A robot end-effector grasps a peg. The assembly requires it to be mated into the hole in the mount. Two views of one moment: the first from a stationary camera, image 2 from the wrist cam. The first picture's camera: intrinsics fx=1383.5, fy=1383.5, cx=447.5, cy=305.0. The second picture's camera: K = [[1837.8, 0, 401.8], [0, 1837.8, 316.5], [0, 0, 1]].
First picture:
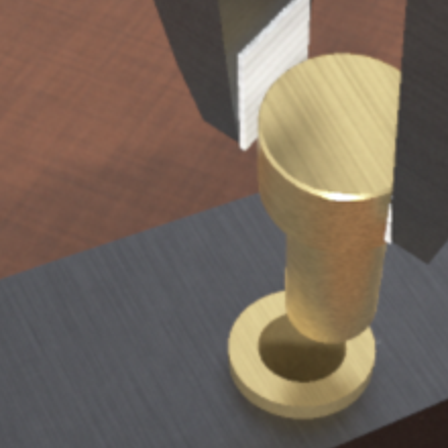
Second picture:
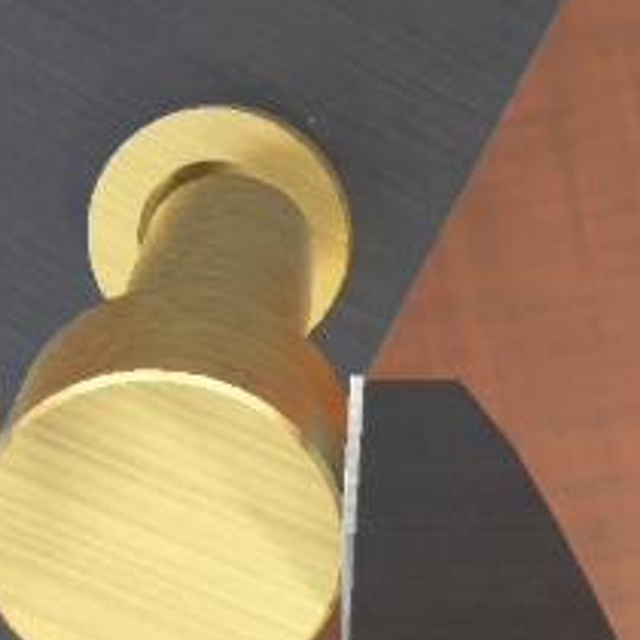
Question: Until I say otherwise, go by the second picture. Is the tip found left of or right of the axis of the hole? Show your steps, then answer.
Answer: Tip at (232, 248), hole at (216, 239)
Gap along the axis ≈ 14.1 mm
Pushed straight in, it lands at (257, 223)
Its miss has a component of 41.1 px right
Scale that way ≈ 9.08 px/mm
Offset = 41.1 / 9.08 = 4.5 mm
=> Right
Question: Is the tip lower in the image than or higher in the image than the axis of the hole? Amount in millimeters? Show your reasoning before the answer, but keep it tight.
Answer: Tip at (232, 248), hole at (216, 239)
Gap along the axis ≈ 14.1 mm
Pushed straight in, it lands at (257, 223)
Its miss has a component of 16.3 px up in the image
Scale that way ≈ 9.07 px/mm
Offset = 16.3 / 9.07 = 1.8 mm
=> 1.8 mm higher
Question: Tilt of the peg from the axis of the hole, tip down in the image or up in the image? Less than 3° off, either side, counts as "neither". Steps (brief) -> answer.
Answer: Tip at (232, 248)
50 mm back along its center line: (176, 479)
If it were straight, that would be at (106, 375)
The difference has a component of 106.2 px down in the image
At about 12.78 px/mm, that's 106.2 / 12.78 = 8.3 mm
Its back end leans asin(8.3 / 50) = 10° that way, so its tip points up in the image
=> Up
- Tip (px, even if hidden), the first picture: (330, 306)
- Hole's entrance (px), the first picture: (302, 346)
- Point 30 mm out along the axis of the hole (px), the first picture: (309, 246)
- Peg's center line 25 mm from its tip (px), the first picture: (336, 240)
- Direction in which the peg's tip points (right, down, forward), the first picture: [-0.12, 0.46, 0.88]
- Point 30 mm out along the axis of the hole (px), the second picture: (152, 298)
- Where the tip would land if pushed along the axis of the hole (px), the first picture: (326, 351)
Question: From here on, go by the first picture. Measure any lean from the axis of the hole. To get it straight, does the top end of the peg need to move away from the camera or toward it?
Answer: Away
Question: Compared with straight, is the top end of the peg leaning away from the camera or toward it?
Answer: Toward
